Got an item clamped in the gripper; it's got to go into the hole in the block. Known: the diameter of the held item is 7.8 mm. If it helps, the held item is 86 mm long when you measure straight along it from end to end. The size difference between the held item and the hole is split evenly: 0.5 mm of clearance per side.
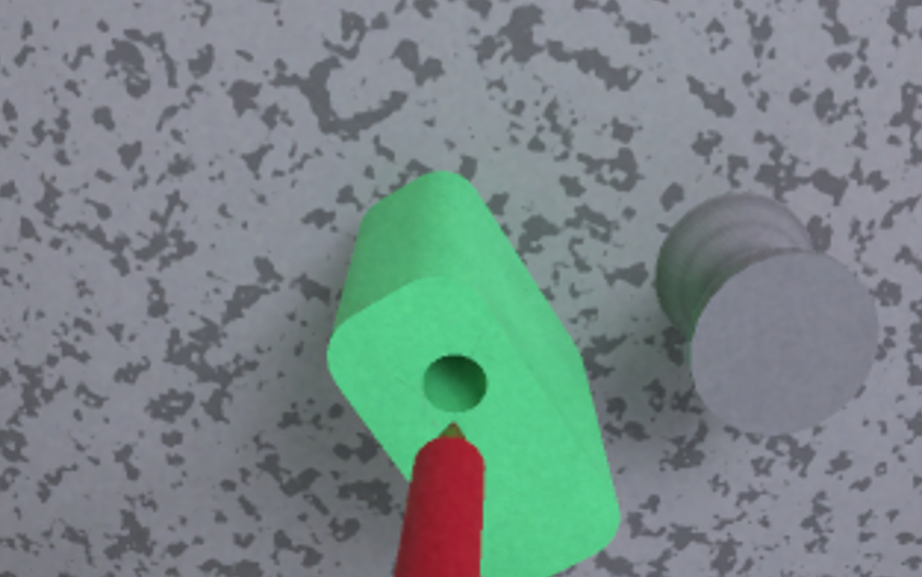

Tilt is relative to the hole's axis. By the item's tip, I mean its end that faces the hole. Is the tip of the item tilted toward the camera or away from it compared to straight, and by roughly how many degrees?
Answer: Away from the camera, 2°

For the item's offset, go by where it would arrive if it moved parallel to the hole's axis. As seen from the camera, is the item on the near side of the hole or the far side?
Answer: near

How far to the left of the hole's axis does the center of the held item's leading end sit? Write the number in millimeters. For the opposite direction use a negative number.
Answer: +0.1
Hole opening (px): (454, 384)
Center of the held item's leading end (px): (453, 424)
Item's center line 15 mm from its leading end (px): (447, 487)
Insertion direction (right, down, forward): [0.02, -0.26, 0.97]
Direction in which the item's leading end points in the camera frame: [0.07, -0.22, 0.97]
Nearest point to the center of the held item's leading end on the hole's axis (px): (454, 451)
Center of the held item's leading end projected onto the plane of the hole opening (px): (454, 359)
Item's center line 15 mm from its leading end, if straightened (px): (453, 491)
